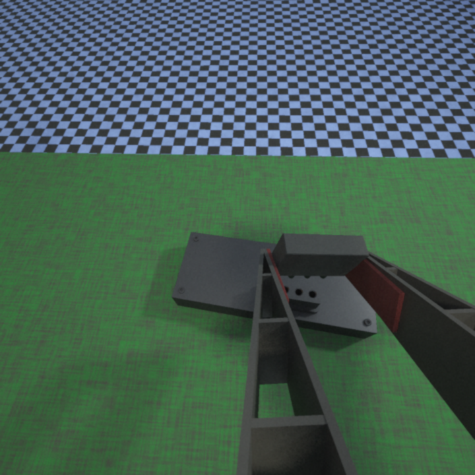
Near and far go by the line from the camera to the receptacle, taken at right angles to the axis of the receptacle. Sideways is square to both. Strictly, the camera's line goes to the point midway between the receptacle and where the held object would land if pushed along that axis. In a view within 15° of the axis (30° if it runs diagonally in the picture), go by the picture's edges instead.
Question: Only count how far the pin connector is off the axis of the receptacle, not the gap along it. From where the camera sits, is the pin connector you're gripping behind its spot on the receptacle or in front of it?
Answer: In front
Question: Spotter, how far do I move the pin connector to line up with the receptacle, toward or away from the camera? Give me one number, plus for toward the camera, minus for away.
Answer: -4.4 mm
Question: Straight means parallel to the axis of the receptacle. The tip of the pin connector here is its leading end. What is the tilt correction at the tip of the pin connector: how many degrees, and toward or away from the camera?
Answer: 5.5° away from the camera
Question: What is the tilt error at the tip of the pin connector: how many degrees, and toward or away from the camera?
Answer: 5.5° toward the camera
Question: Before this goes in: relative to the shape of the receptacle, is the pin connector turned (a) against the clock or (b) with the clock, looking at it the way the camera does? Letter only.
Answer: a
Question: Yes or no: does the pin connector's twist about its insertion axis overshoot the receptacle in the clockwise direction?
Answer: No
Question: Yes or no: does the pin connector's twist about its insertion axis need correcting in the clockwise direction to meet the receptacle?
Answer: Yes
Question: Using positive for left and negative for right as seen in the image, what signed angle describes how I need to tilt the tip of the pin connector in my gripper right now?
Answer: -7.4°
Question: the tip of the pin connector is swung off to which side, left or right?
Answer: left
